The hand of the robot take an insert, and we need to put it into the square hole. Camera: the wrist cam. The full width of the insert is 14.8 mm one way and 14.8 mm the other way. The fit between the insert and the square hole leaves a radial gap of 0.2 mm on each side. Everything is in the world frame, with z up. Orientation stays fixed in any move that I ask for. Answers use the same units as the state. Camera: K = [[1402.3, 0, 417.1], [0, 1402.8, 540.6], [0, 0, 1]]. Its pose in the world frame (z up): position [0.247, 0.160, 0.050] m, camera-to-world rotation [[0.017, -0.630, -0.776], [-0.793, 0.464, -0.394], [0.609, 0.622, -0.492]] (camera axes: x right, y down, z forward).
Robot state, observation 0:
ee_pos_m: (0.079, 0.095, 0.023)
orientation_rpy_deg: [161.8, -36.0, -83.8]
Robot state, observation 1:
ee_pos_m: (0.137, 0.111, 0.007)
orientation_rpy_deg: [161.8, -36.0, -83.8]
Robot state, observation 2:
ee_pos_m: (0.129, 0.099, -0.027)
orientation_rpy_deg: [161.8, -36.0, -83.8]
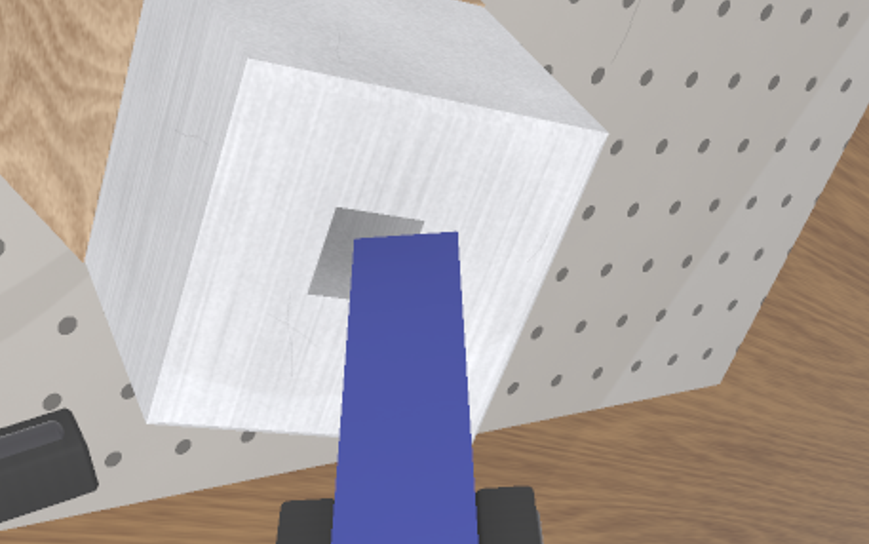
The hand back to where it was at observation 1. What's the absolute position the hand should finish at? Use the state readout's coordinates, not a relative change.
(0.137, 0.111, 0.007)
